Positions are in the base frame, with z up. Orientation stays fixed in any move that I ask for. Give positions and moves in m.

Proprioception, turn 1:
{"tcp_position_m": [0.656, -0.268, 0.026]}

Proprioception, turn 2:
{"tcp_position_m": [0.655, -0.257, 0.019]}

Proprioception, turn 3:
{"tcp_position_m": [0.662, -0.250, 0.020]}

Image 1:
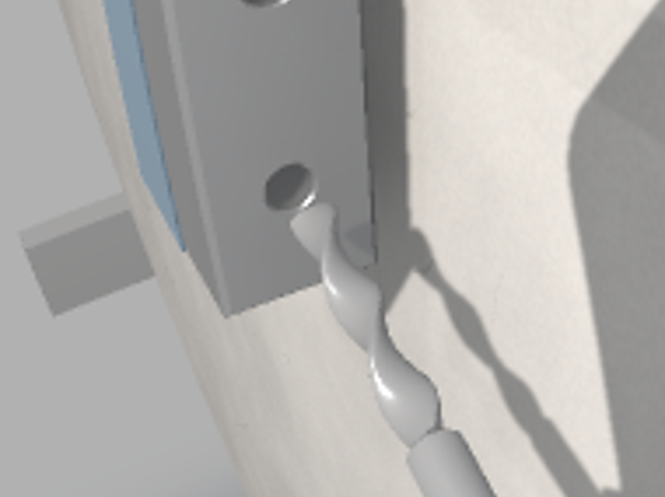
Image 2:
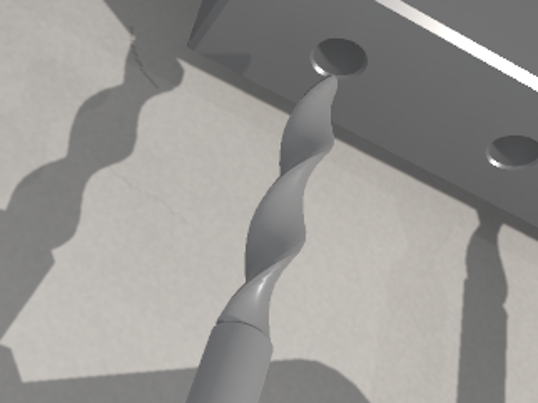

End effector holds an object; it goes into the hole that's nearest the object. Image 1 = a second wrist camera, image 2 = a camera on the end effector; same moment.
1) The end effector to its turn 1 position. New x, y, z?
[0.656, -0.268, 0.026]
